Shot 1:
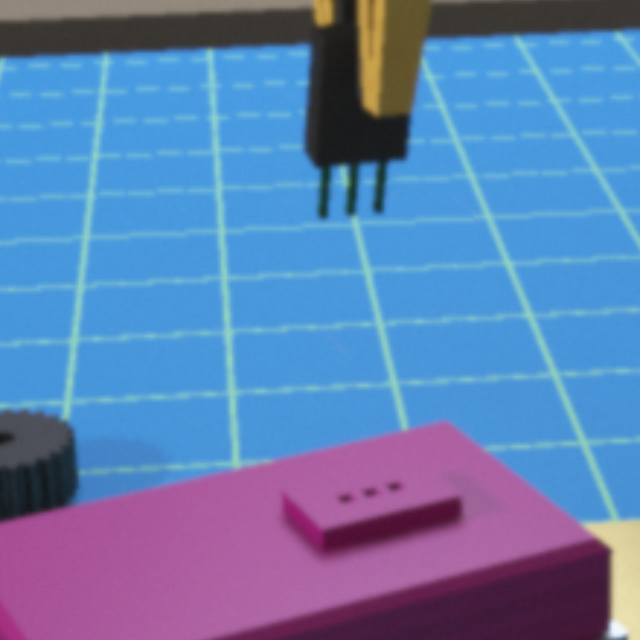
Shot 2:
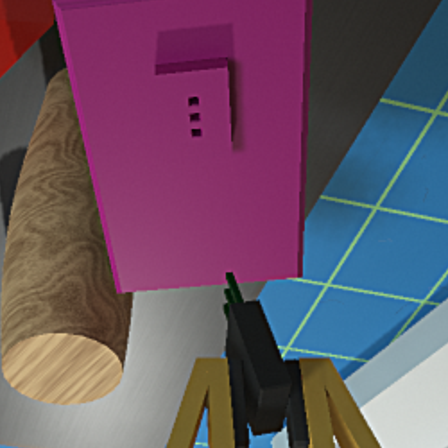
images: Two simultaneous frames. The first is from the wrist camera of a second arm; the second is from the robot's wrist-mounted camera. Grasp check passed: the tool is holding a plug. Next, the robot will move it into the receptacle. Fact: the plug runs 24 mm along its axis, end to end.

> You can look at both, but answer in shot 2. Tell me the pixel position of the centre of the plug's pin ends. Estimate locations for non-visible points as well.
(227, 290)

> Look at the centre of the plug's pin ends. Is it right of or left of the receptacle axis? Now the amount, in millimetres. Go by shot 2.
3.4 mm right

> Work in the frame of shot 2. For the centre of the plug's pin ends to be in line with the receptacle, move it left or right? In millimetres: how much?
3.4 mm left

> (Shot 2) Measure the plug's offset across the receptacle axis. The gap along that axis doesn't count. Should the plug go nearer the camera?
Yes

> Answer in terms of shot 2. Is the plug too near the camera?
No

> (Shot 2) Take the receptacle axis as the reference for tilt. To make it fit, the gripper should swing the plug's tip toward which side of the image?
Right

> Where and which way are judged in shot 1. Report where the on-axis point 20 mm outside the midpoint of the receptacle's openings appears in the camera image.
(367, 348)

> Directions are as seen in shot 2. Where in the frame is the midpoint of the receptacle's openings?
(195, 117)

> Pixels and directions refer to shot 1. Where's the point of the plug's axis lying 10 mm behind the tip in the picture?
(356, 139)

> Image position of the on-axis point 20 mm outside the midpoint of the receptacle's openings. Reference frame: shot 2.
(200, 192)

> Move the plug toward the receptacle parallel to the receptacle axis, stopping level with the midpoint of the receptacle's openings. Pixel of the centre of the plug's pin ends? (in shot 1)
(358, 508)

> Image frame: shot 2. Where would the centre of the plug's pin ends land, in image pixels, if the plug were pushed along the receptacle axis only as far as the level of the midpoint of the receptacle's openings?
(214, 130)

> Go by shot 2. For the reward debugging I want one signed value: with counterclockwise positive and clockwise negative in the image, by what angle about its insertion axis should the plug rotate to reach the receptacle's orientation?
7°

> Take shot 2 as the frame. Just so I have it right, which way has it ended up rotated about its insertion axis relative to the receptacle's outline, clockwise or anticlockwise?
Clockwise

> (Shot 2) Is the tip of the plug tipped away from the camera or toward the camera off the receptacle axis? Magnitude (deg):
1 degree away

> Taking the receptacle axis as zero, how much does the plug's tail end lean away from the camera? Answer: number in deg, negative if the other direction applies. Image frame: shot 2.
-1

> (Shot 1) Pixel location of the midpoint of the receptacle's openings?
(371, 492)

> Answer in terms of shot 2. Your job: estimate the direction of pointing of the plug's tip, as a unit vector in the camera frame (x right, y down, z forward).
[-0.20, -0.77, 0.61]

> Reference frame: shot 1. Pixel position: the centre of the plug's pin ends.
(350, 214)

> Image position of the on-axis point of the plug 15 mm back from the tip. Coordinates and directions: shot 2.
(254, 362)
